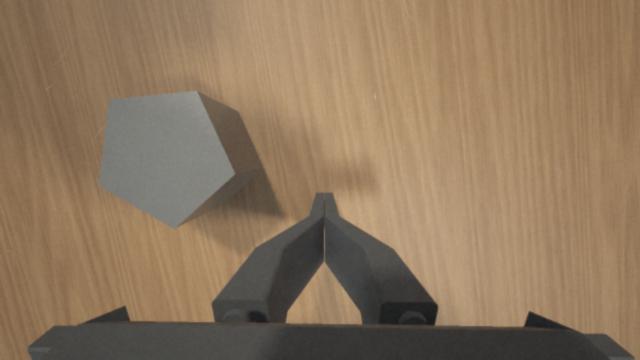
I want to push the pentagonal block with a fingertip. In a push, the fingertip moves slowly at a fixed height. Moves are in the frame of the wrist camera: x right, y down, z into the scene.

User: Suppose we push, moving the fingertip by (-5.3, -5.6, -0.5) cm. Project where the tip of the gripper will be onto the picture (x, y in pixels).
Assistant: (220, 104)

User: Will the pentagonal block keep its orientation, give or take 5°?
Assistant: No

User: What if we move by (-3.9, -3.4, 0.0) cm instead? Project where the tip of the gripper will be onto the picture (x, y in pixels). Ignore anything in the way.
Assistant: (250, 149)

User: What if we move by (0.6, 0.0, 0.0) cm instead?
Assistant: (334, 212)

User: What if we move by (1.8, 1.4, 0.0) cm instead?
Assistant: (357, 239)
